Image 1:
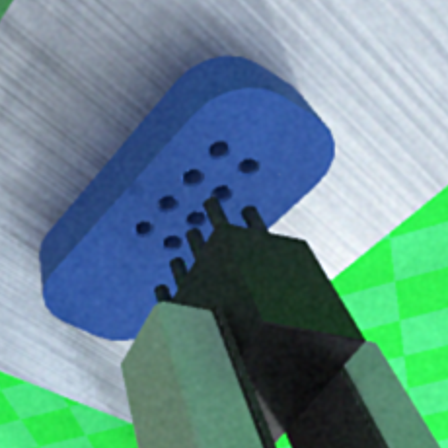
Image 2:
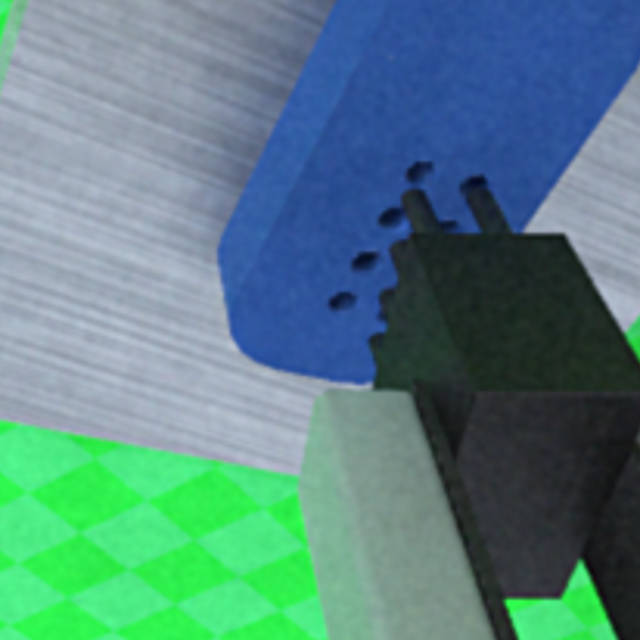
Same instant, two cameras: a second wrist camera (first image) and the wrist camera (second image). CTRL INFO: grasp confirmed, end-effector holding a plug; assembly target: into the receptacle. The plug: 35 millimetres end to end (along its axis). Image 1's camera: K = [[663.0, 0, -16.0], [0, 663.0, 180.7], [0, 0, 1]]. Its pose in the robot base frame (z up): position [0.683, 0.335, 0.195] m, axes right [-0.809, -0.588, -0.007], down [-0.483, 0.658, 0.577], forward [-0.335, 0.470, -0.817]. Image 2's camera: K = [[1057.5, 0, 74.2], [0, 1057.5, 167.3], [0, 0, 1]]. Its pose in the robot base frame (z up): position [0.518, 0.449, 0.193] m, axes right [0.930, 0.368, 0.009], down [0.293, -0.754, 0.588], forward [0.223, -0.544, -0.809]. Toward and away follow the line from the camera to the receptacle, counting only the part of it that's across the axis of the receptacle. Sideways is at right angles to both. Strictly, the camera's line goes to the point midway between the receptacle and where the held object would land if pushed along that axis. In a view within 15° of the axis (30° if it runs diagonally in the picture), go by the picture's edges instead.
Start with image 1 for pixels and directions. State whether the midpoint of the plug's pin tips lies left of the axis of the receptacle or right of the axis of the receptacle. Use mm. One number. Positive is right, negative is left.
-2.5

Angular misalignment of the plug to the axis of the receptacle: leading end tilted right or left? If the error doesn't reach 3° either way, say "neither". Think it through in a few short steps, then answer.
Leading end at (203, 252)
30 mm back along its center line: (251, 372)
If it were straight, that would be at (250, 371)
The difference has a component of 0.5 px right
At about 6.2 px/mm, that's 0.5 / 6.2 = 0.1 mm
Its rear end leans asin(0.1 / 30) = 0° that way
=> neither

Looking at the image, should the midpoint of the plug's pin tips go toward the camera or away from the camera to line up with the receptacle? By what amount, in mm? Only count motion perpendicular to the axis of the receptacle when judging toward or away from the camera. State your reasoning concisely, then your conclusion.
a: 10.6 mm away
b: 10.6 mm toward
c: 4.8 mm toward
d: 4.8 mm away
Image 1: leading end at (203, 252), receptacle at (194, 199)
Image 2: leading end at (427, 272), receptacle at (407, 248)
Let g be the gap along the axis, d the offset away from image 1's camera, and s the offset to the right in image 1
s ≈ -2.5 mm
In image 1 it looks 10.7 mm out along the axis: 0.64 g + 0.77 d + 0.01 s = 10.7
In image 2 it looks 3.7 mm out along the axis: 0.69 g - 0.7 d + 0.19 s = 3.7
Solving: g = 10.9 mm, d = 4.8 mm
=> c

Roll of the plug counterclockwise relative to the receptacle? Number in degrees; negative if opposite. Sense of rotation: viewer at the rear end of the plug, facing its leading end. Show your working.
Across its leading end, its midline runs from (178, 247) to (227, 257)
Matched to the receptacle, that would run from (182, 242) to (222, 262)
So it's rolled about 16° counterclockwise
=> 16
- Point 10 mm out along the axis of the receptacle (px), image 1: (207, 228)
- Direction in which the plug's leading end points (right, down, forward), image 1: [0.00, -0.58, 0.81]
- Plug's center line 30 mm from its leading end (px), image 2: (504, 463)
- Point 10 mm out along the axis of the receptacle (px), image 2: (427, 297)
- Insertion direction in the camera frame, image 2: [-0.01, -0.59, 0.81]
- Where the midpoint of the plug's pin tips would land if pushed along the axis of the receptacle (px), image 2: (404, 218)
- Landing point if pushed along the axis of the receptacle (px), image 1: (189, 218)
